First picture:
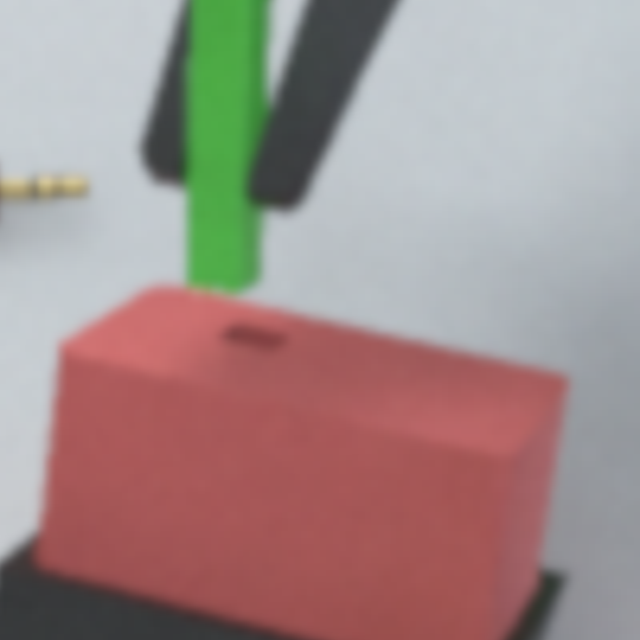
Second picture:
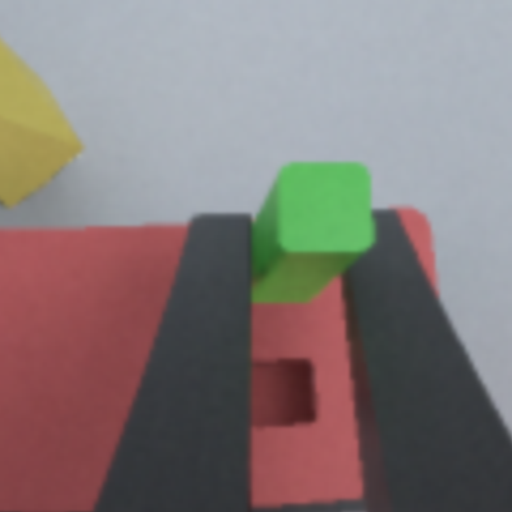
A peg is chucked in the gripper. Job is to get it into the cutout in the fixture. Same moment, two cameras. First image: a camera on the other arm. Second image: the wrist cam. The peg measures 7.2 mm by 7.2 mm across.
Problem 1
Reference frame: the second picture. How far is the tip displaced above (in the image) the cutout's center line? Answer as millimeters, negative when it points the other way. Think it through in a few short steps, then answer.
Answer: Tip at (278, 269), cutout at (281, 392)
Gap along the axis ≈ 9.8 mm
Pushed straight in, it lands at (277, 281)
Its miss has a component of 111.7 px up in the image
Scale that way ≈ 8.91 px/mm
Offset = 111.7 / 8.91 = 12.5 mm
=> 12.5
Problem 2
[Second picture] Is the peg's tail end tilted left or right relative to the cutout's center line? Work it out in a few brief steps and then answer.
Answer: Tip at (278, 269)
30 mm back along its center line: (317, 218)
If it were straight, that would be at (280, 221)
The difference has a component of 36.2 px right
At about 12.4 px/mm, that's 36.2 / 12.4 = 2.9 mm
Its tail end leans asin(2.9 / 30) = 6° that way, so its tip points left
=> Right
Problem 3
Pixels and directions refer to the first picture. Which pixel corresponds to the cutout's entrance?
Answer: (254, 336)
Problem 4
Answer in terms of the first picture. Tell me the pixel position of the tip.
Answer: (223, 283)
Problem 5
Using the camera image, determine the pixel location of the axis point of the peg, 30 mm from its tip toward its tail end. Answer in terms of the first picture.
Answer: (231, 22)
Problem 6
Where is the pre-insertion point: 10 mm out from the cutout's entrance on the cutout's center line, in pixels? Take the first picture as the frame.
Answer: (265, 257)
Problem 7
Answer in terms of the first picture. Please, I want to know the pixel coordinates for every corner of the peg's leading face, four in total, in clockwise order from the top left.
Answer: (181, 286), (207, 271), (265, 279), (240, 295)
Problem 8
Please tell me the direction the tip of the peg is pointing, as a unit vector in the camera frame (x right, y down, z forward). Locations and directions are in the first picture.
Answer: [-0.04, 0.98, 0.20]
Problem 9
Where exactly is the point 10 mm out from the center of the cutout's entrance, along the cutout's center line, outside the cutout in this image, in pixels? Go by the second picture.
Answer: (282, 388)
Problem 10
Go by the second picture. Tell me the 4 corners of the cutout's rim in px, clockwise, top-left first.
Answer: (243, 361), (313, 356), (319, 423), (247, 428)
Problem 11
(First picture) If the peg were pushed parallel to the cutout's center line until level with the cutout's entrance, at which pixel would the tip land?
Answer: (213, 364)
